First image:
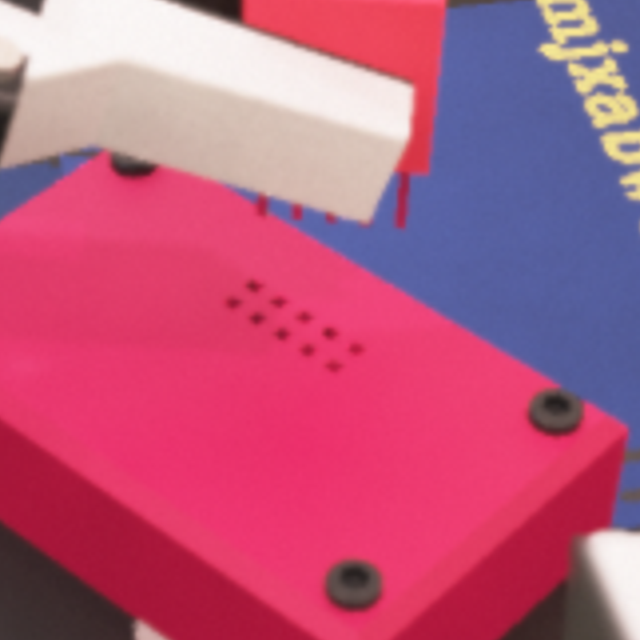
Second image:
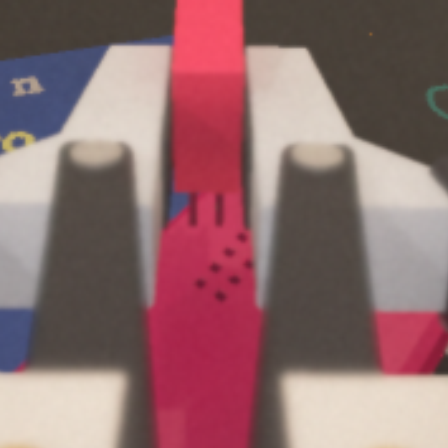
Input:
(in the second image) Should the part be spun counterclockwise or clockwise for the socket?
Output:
Clockwise
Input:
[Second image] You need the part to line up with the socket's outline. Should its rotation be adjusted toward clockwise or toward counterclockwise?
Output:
It should be adjusted toward clockwise.
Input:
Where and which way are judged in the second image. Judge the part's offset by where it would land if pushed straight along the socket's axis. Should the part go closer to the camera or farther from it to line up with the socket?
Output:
Closer
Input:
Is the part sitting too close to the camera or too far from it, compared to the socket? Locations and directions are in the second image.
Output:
Too far
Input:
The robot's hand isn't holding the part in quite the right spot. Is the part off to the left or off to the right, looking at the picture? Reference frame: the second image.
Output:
It's off to the left.
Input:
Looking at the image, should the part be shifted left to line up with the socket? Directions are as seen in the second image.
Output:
No
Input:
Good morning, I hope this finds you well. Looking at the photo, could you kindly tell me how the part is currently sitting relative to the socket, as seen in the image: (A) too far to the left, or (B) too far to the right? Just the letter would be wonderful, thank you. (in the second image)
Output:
A
